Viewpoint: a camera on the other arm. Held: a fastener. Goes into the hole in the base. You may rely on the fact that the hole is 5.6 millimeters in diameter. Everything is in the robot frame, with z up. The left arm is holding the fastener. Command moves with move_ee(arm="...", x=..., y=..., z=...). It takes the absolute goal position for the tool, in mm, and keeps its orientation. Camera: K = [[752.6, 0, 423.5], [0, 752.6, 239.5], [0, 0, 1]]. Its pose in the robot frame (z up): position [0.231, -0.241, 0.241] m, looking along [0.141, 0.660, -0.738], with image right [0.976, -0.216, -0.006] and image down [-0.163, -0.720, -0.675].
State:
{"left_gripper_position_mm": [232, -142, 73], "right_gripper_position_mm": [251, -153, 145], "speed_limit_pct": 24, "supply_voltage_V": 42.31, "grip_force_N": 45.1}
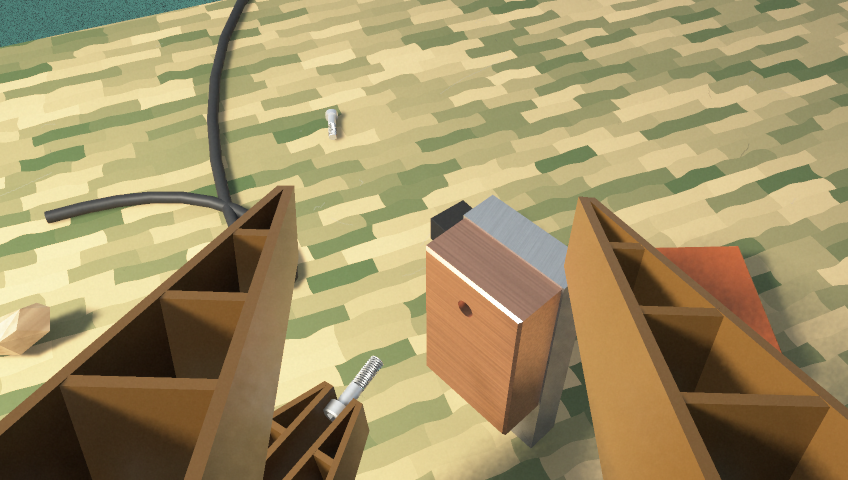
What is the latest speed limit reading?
24%
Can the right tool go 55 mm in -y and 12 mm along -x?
move_ee(arm="right", x=239, y=-208, z=145)
